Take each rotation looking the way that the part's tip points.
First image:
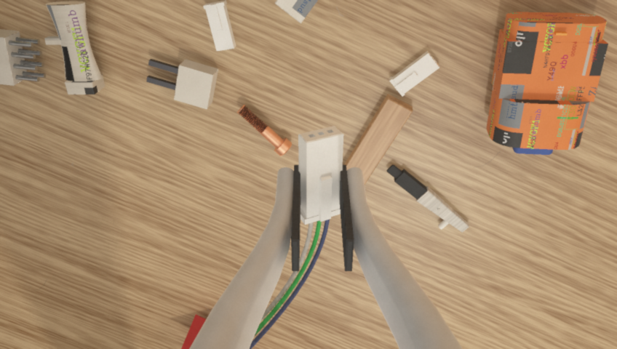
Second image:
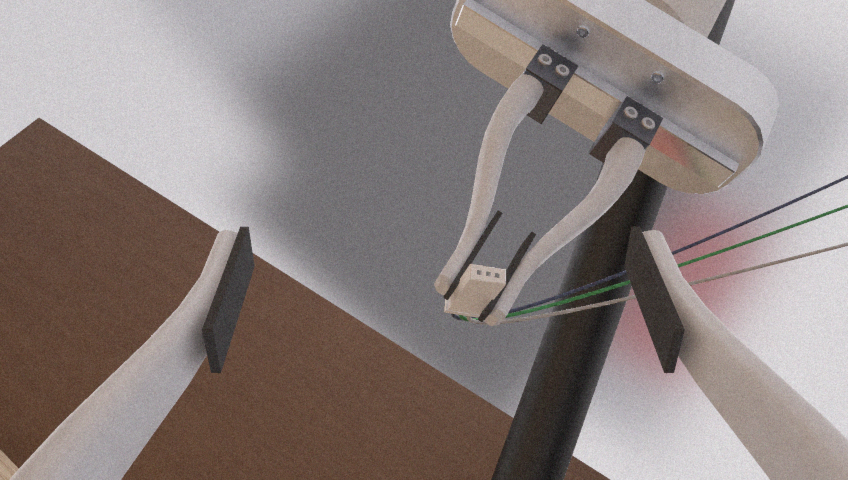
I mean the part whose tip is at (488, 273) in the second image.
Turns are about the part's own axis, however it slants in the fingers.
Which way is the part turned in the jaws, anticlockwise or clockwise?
Clockwise
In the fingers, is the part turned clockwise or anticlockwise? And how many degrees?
26° clockwise
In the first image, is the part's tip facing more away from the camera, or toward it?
Toward
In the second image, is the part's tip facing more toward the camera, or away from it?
Toward
